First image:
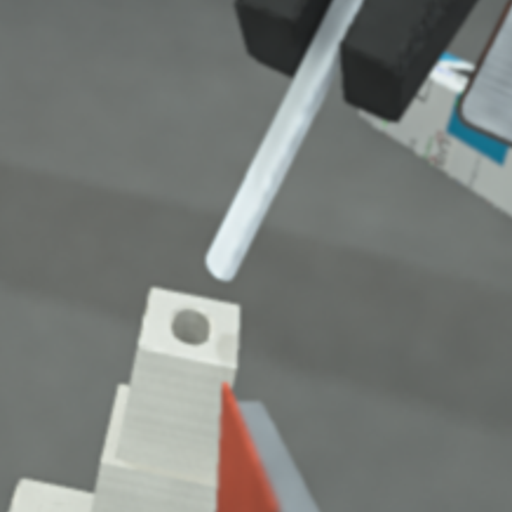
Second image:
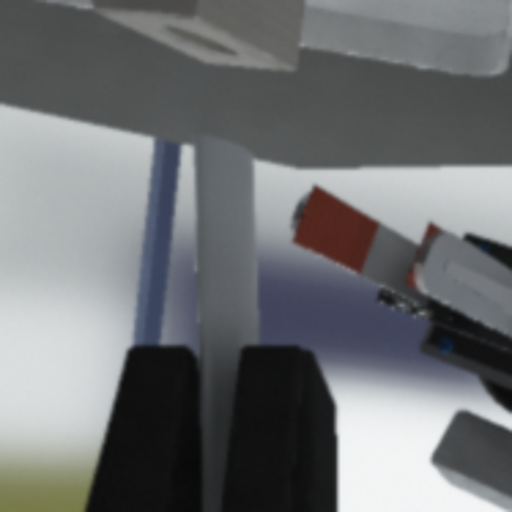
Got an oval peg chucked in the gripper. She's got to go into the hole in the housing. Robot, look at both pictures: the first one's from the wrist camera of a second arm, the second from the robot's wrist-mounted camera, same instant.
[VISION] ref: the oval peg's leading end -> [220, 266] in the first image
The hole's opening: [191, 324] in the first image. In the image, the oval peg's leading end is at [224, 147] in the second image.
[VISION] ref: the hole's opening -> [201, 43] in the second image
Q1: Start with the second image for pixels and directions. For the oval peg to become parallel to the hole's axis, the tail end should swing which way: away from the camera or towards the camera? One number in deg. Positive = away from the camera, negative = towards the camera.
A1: 12

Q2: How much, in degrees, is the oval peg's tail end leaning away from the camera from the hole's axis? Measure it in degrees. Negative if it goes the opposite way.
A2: -12

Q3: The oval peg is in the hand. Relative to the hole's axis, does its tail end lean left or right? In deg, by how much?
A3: Right, 8 deg

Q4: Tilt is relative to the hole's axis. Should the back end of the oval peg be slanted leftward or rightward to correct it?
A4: It should be slanted leftward.

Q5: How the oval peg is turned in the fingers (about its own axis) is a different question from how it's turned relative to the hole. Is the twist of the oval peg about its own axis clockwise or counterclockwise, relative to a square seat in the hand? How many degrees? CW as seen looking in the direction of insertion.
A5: Counterclockwise, 19 deg

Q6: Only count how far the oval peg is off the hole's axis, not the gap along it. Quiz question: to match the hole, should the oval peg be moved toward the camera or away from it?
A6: Toward it

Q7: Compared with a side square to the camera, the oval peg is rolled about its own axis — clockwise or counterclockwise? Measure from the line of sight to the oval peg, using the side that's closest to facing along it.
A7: Counterclockwise

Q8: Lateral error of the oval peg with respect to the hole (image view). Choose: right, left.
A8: Right
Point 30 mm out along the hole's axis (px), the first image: [233, 141]
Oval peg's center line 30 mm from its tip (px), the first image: [312, 79]
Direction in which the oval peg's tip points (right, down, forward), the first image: [-0.38, 0.83, 0.40]
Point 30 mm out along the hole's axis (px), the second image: [175, 269]
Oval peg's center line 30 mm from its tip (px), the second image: [230, 363]
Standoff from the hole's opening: 12.4 mm
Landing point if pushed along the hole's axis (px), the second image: [235, 55]
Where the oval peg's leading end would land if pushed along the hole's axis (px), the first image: [202, 339]
